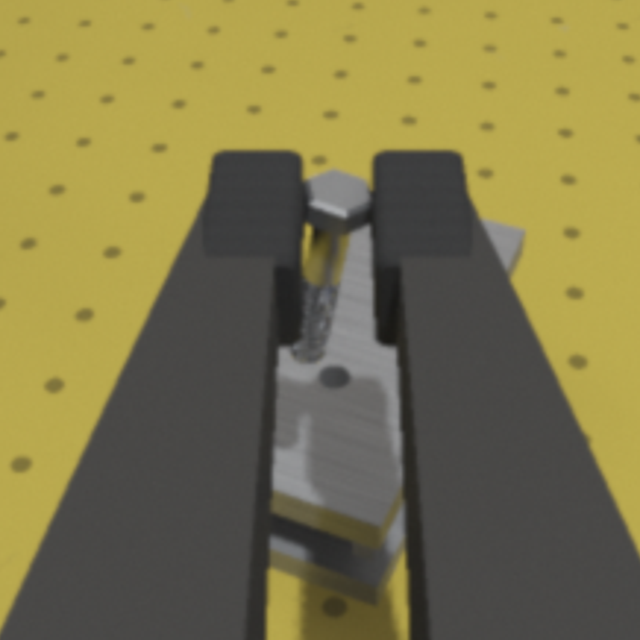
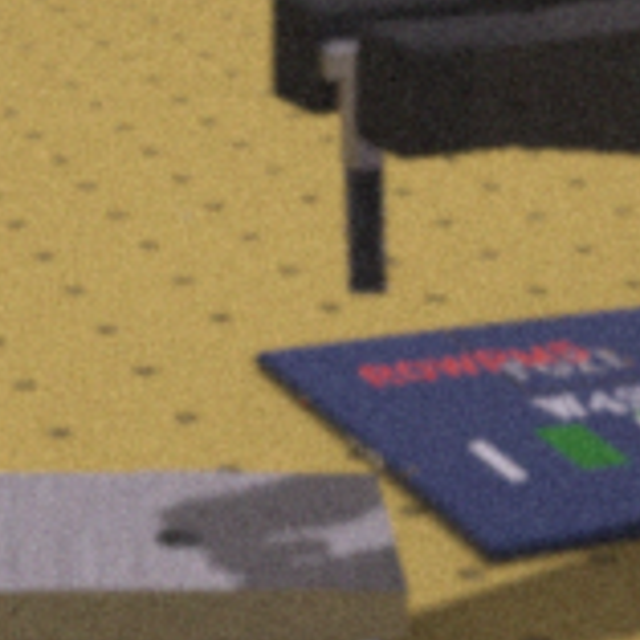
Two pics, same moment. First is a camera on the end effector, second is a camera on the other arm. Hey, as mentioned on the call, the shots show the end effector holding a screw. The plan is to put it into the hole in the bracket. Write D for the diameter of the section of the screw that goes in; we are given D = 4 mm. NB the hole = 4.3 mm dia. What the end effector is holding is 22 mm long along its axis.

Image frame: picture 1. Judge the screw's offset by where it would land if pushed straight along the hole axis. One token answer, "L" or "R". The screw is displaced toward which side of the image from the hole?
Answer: L

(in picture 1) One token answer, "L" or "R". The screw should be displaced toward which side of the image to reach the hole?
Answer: R

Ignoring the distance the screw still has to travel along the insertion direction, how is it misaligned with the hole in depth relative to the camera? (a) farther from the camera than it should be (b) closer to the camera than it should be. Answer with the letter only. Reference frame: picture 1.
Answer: b

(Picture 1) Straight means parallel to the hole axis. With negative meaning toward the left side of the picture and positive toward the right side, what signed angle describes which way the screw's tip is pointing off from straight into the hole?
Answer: -9.0°

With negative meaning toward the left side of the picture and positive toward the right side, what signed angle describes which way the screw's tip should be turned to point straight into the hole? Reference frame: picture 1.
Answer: +9.0°

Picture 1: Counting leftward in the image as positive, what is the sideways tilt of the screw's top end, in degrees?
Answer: -9.0°
